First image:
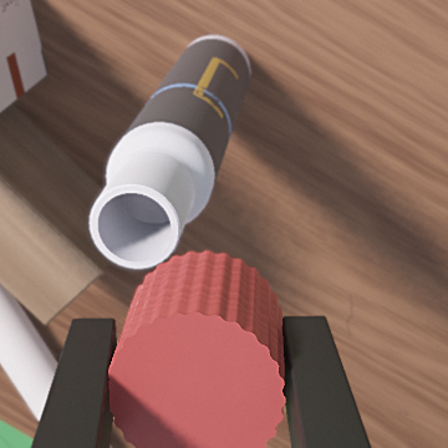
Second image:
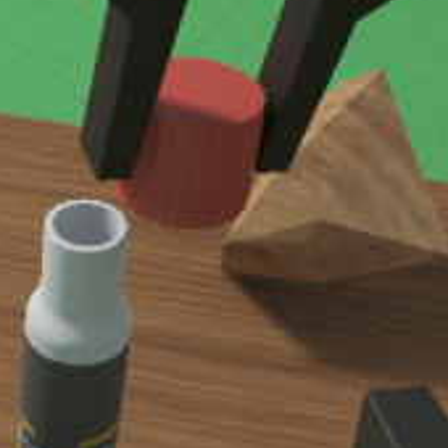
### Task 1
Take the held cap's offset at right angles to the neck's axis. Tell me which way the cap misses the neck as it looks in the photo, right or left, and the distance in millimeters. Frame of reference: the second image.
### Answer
Right, 14 millimeters
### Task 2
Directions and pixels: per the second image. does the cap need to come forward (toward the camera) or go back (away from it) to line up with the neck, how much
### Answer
back, 3 mm
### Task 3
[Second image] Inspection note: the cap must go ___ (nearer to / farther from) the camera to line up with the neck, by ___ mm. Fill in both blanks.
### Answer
Farther from, 3 mm
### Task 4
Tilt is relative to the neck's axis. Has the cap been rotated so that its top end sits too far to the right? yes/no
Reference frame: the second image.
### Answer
yes
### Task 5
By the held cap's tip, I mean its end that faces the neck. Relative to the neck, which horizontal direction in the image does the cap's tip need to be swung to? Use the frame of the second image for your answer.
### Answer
Right
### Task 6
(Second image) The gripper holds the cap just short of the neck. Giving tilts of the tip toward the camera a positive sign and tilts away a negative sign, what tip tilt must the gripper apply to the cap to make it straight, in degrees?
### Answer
-5°
